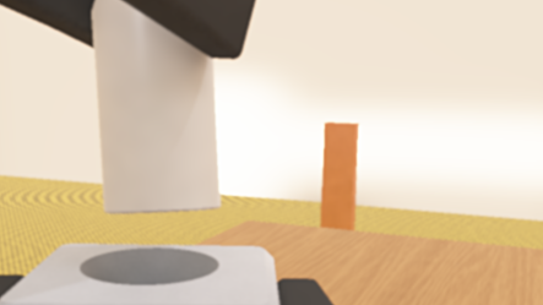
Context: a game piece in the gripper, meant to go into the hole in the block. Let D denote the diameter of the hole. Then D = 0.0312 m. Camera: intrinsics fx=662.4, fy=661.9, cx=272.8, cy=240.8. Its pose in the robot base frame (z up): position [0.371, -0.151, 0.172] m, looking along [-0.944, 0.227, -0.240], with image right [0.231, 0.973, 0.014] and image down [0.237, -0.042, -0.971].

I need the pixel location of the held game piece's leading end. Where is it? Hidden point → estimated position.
(163, 210)

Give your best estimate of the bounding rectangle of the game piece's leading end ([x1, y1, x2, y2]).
[106, 207, 218, 213]

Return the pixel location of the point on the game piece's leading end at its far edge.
(163, 208)

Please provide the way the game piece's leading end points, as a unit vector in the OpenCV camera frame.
[0.04, 1.00, 0.09]

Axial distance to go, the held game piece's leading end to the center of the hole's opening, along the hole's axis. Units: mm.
11 mm

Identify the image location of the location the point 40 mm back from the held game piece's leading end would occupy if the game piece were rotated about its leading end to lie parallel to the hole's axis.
(160, 32)

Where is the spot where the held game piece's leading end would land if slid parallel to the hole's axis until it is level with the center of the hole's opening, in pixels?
(164, 256)

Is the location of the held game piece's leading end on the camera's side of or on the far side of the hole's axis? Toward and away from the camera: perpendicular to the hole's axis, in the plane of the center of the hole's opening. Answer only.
far side

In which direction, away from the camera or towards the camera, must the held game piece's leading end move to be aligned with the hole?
towards

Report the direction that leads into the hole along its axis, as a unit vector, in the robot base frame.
[0.00, -0.01, -1.00]

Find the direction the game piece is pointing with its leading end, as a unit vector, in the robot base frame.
[0.16, 0.02, -0.99]

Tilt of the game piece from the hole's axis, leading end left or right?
right

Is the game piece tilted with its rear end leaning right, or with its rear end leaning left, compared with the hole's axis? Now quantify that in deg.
left, 2°

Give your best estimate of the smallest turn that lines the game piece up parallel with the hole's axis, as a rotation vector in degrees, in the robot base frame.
[-1, 9, 0]

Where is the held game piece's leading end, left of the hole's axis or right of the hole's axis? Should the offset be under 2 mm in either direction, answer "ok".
right

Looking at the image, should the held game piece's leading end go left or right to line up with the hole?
left

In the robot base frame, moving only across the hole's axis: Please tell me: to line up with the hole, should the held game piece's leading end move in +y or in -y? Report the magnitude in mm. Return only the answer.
-y, 4 mm

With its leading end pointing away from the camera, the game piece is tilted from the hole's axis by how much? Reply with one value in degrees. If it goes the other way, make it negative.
-9

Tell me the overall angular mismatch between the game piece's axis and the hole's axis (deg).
10°
